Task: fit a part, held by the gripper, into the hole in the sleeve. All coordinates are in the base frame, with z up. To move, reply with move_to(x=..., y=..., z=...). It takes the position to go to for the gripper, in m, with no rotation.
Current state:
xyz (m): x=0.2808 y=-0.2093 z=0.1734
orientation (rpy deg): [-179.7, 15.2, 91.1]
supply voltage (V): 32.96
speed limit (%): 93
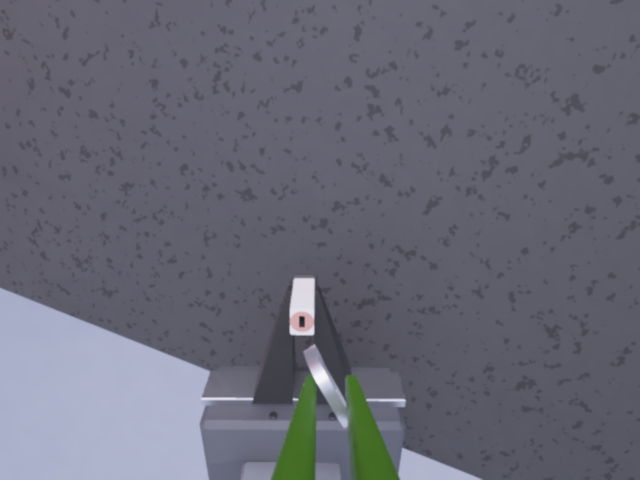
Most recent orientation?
[-179.7, 15.2, 91.1]
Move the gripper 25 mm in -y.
move_to(x=0.2808, y=-0.2343, z=0.1734)
